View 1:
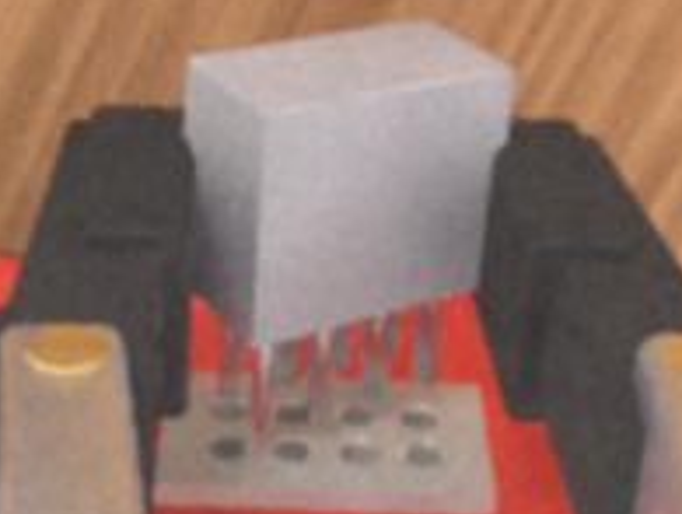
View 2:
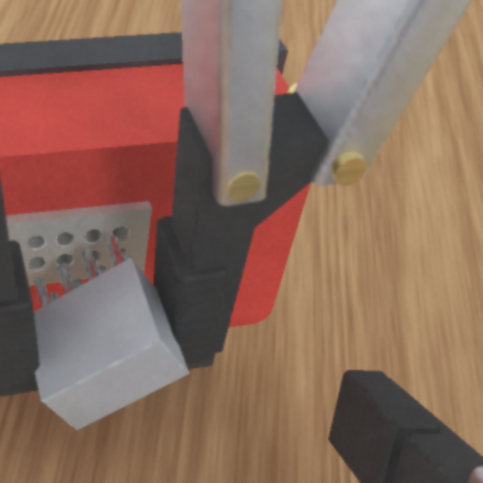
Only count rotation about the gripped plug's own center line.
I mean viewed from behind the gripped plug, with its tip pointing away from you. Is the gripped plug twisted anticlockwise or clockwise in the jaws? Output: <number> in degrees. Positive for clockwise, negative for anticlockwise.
-28
